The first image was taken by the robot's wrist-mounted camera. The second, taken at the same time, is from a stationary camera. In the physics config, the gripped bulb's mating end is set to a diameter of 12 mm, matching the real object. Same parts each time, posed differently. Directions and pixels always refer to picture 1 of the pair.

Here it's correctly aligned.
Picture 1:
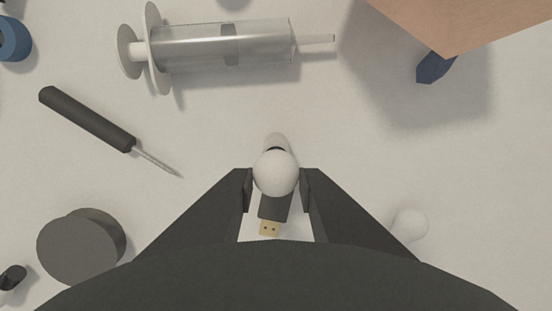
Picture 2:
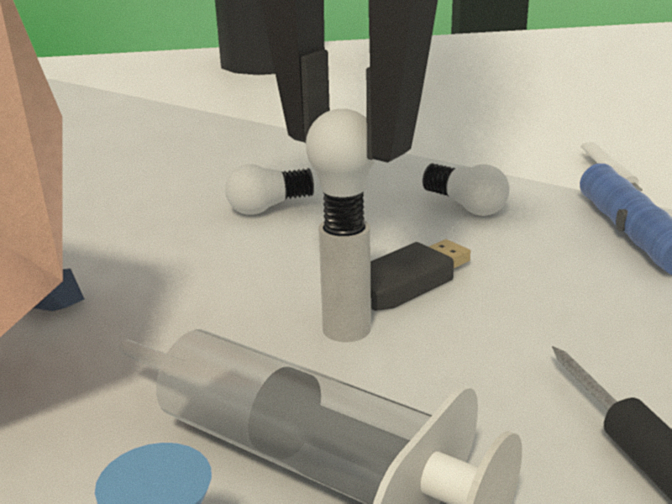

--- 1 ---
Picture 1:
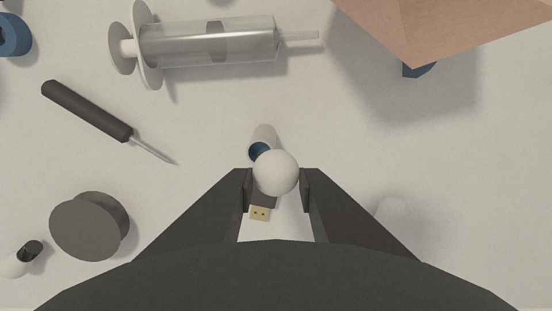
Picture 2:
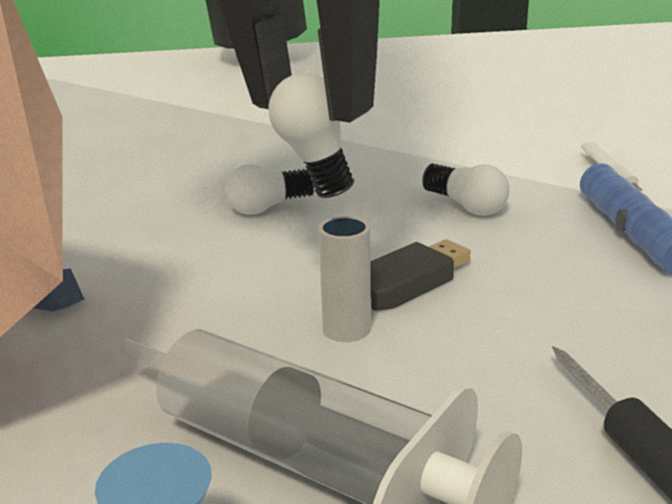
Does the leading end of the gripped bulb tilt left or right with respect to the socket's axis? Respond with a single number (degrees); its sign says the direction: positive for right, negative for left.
-11.1
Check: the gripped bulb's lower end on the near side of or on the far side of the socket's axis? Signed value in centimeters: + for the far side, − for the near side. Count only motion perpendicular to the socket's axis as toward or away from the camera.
0.08
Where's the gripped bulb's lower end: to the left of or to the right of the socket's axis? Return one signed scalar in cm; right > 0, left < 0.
0.44
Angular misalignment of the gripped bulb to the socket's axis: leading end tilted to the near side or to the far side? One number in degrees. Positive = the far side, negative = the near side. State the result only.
14.7
